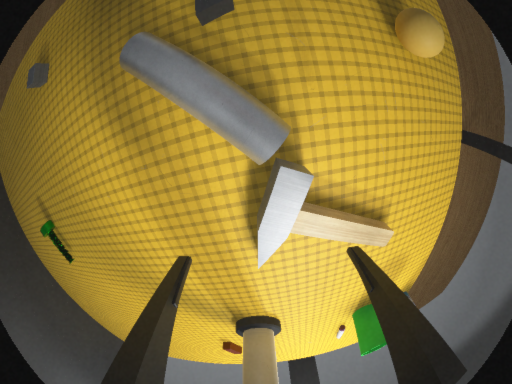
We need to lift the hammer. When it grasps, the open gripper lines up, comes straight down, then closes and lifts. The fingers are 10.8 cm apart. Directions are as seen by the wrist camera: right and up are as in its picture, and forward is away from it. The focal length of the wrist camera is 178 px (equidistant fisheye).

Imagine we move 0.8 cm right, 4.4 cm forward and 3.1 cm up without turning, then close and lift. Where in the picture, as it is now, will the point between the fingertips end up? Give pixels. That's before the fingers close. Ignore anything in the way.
(276, 205)

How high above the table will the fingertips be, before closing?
1.8 cm

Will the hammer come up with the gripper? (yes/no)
yes

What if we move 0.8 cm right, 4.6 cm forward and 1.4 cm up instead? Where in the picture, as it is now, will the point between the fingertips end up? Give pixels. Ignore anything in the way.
(276, 224)

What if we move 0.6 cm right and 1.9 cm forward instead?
(278, 248)

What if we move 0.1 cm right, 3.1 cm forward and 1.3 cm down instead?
(269, 259)

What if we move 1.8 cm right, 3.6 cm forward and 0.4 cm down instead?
(289, 247)
